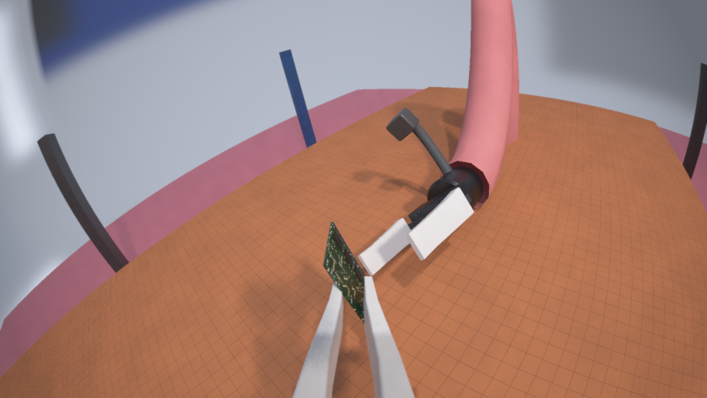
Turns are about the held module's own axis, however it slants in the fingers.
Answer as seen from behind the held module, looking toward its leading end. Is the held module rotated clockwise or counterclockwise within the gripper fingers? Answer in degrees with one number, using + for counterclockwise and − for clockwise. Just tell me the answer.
26.8
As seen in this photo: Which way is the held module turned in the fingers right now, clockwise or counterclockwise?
counterclockwise
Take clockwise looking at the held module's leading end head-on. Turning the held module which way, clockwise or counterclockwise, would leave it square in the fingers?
counterclockwise
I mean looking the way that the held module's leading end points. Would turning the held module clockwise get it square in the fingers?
yes
